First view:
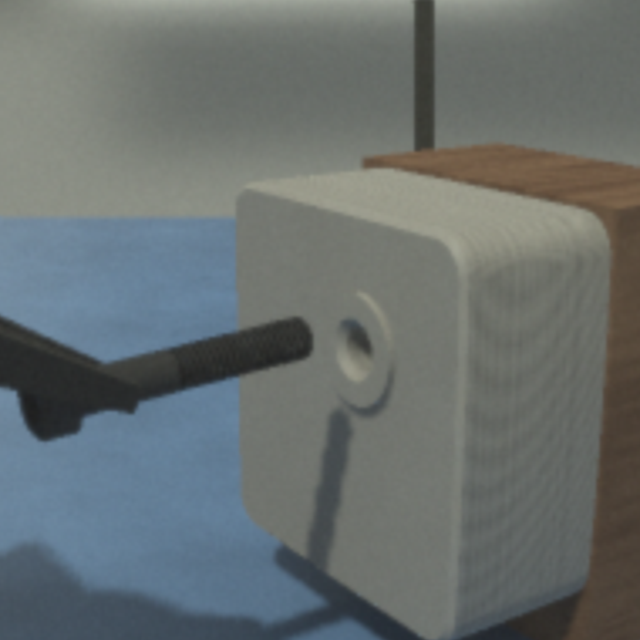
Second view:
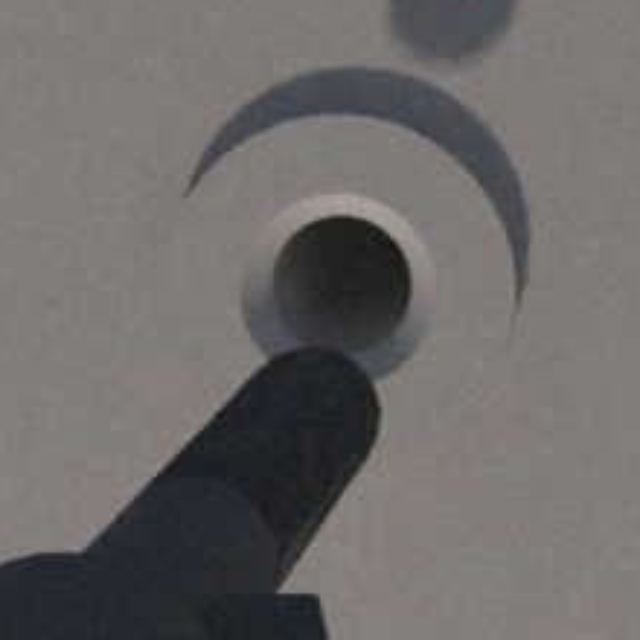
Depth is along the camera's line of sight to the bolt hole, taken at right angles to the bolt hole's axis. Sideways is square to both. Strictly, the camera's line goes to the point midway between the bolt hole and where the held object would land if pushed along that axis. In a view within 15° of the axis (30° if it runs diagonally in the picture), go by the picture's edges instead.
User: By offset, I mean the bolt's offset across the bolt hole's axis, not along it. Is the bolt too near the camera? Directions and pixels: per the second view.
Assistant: No

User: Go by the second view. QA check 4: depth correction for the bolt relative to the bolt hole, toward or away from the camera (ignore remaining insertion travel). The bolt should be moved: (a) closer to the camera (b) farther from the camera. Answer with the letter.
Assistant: a

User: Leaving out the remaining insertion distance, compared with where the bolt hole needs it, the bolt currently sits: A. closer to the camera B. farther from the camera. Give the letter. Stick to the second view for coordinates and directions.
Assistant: B

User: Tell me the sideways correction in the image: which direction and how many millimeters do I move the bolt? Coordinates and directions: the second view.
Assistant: Left, 2 mm

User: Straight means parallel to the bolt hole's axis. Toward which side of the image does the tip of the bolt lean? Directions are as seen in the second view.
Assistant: Right

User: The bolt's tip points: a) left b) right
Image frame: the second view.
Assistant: b

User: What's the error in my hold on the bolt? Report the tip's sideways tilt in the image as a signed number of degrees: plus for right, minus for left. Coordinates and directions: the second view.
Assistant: 4°
